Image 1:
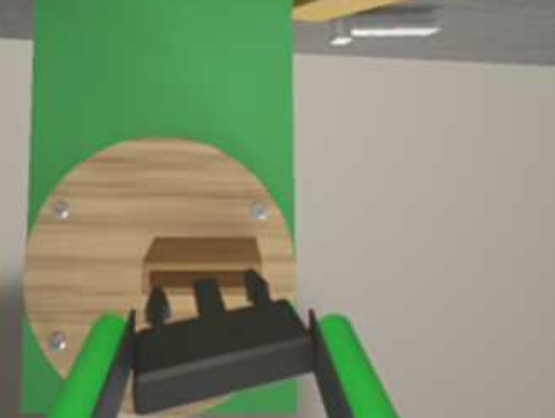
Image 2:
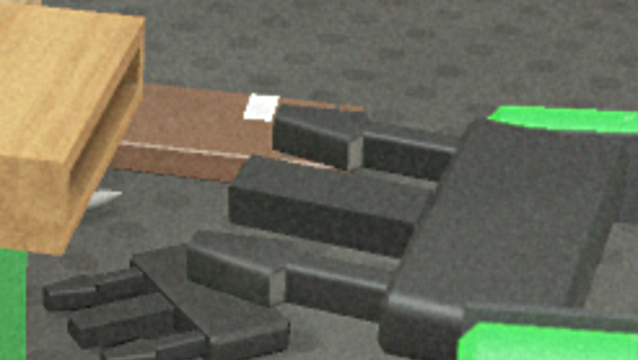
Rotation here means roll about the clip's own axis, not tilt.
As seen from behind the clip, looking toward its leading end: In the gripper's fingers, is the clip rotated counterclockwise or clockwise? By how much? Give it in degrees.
counterclockwise, 6°
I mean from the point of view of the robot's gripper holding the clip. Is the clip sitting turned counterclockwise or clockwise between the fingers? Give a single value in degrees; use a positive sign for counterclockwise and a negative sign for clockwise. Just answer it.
6
